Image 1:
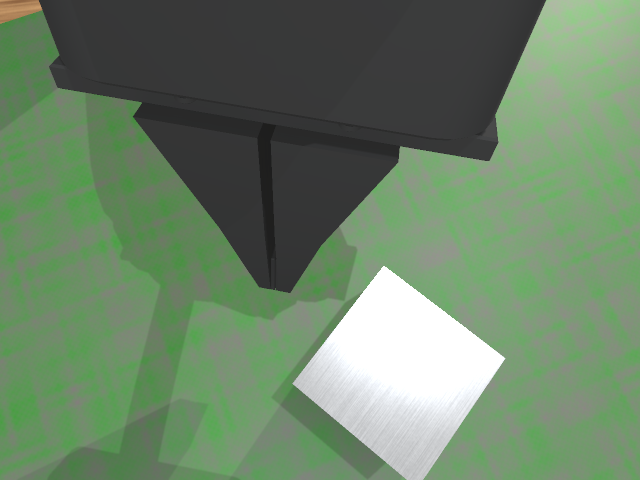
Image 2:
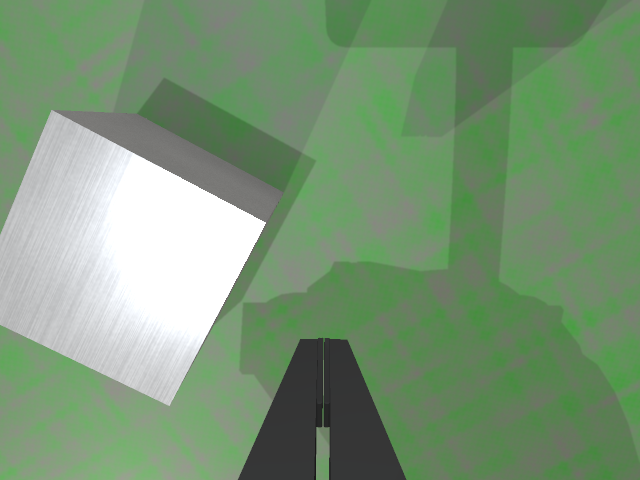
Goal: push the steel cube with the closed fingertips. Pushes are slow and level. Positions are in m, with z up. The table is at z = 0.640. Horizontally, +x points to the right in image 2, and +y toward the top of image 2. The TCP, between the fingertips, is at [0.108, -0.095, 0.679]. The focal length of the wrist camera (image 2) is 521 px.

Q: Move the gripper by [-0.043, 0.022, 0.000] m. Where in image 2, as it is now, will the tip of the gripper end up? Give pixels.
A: [139, 260]

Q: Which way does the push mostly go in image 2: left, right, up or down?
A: left

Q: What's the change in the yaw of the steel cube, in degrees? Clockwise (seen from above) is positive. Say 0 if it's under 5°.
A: 0
